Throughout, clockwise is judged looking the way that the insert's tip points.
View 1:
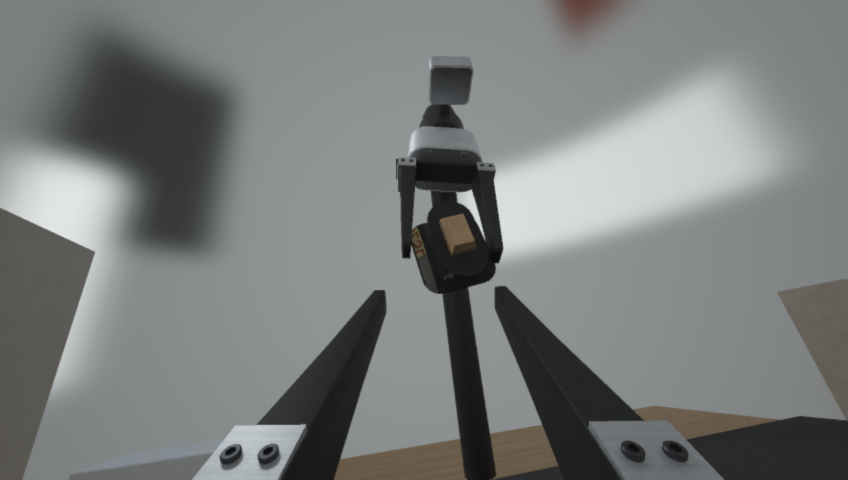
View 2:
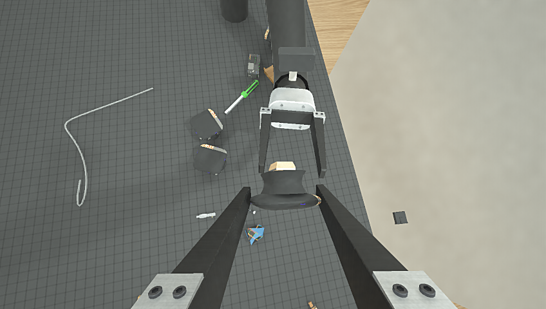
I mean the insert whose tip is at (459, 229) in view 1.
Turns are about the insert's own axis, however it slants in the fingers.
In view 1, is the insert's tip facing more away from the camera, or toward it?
toward
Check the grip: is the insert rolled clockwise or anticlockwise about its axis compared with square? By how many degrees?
clockwise, 18.4 deg
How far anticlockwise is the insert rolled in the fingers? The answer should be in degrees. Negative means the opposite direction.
-18.4
